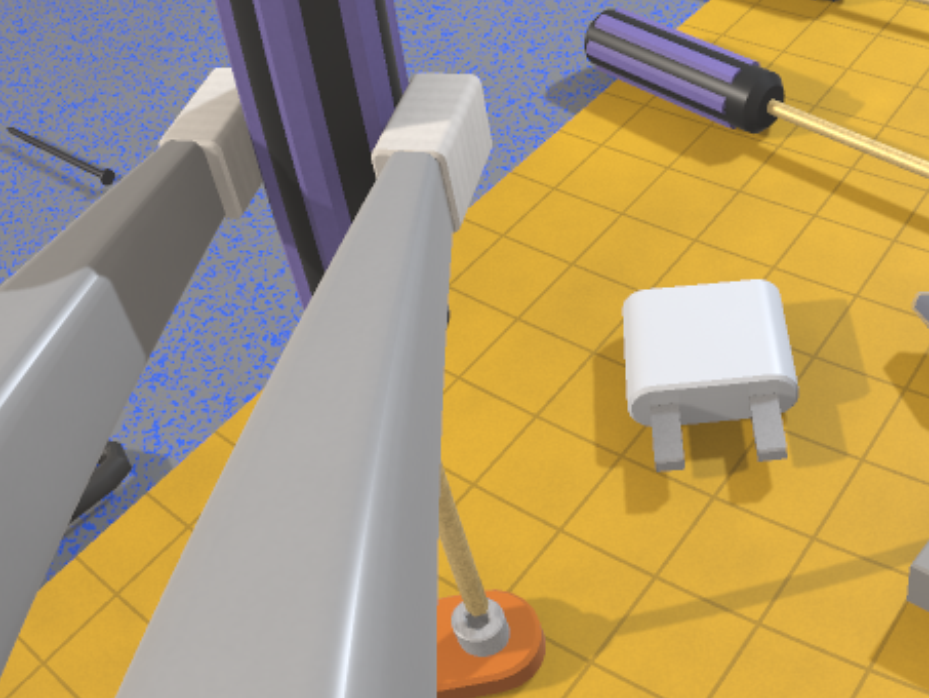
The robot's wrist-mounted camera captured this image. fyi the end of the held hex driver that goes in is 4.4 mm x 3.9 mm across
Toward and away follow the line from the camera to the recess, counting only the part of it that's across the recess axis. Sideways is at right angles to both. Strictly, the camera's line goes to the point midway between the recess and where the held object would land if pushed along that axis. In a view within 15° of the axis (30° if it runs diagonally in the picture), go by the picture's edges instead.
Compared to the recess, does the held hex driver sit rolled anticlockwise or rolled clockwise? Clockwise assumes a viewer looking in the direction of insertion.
Clockwise

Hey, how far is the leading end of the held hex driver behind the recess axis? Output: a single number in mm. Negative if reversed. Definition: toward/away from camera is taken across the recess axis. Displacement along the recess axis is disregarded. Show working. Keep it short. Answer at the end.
Tip at (478, 608), recess at (477, 617)
Gap along the axis ≈ 2.9 mm
Pushed straight in, it lands at (481, 615)
Its miss has a component of 0.6 px away from the viewer
Scale that way ≈ 4.35 px/mm
Offset = 0.6 / 4.35 = 0.1 mm
Answer: 0.1

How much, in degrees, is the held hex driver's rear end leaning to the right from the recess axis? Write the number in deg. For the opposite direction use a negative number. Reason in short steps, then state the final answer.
Tip at (478, 608)
50 mm back along its center line: (420, 438)
If it were straight, that would be at (414, 442)
The difference has a component of 6.2 px to the right
At about 6.18 px/mm, that's 6.2 / 6.18 = 1.0 mm
Its rear end leans asin(1.0 / 50) = 1° that way, so its tip points to the left
Answer: 1
